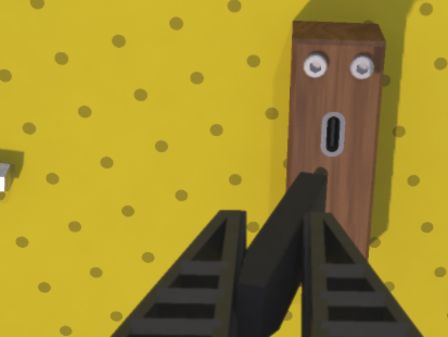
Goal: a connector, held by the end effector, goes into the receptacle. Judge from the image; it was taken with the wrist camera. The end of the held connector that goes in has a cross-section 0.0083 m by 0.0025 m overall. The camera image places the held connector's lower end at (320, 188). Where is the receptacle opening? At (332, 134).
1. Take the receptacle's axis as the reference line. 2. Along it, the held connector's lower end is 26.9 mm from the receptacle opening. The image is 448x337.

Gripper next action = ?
Tilt the connector's back end 13° right and 11° away from the camera, pivoting on its leading end. Shift the connector 4 mm right and 3 mm away from the camera. Then slide it straight in.
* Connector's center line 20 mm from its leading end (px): (293, 235)
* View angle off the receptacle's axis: 26°
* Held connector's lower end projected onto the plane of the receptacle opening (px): (315, 124)
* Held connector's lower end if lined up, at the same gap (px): (341, 199)
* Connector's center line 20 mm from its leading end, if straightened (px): (326, 256)
